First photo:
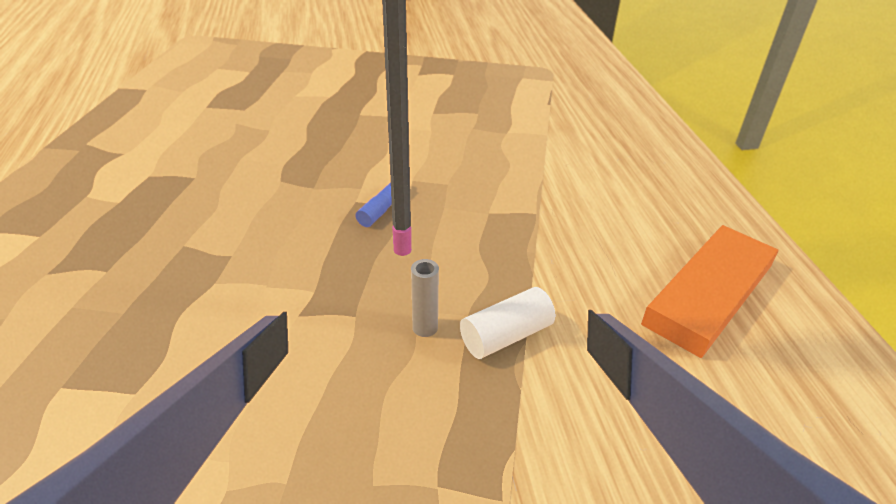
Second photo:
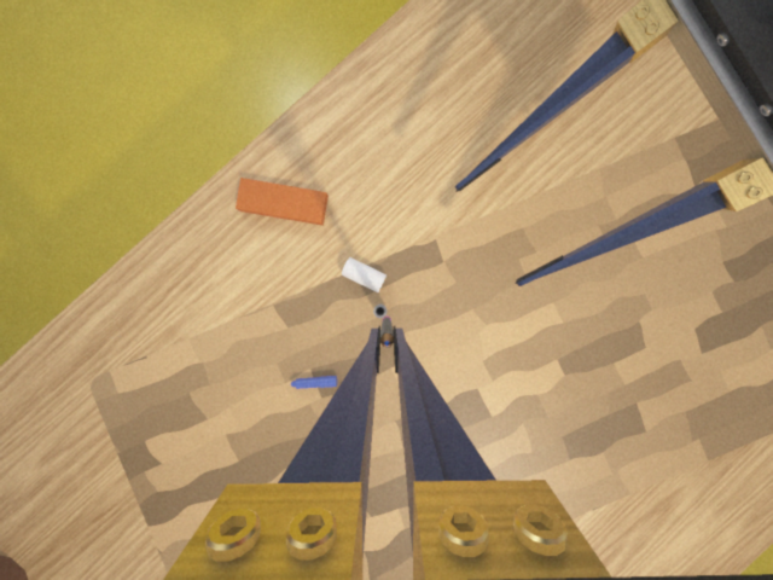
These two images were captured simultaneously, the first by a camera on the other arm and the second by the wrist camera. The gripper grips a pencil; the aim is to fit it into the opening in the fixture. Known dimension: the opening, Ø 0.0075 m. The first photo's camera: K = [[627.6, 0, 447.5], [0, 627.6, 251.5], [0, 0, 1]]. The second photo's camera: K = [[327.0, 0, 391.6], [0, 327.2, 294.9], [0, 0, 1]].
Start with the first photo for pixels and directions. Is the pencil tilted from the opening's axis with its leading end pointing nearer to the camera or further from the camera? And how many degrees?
0 deg
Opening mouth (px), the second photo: (380, 311)
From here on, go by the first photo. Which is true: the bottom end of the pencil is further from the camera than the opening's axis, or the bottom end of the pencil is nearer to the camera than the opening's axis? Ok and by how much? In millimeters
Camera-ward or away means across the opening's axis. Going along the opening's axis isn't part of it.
0.8 mm nearer
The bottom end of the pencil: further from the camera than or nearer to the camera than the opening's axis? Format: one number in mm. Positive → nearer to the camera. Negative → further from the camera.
0.8
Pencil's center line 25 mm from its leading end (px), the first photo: (400, 199)
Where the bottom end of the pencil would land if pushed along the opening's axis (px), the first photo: (403, 270)
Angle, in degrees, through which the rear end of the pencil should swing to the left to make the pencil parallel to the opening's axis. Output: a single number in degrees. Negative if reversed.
0
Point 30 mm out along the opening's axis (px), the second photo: (379, 313)
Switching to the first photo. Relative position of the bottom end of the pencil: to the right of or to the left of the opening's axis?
Left
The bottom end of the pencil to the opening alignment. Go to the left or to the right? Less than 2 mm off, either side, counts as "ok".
Right
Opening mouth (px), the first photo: (425, 268)
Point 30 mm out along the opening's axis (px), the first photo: (424, 208)
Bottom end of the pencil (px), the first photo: (402, 251)
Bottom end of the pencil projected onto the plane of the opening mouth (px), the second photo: (386, 319)
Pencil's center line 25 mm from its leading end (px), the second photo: (386, 322)
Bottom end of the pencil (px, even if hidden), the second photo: (386, 320)
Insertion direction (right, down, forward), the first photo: [-0.02, 0.76, 0.65]
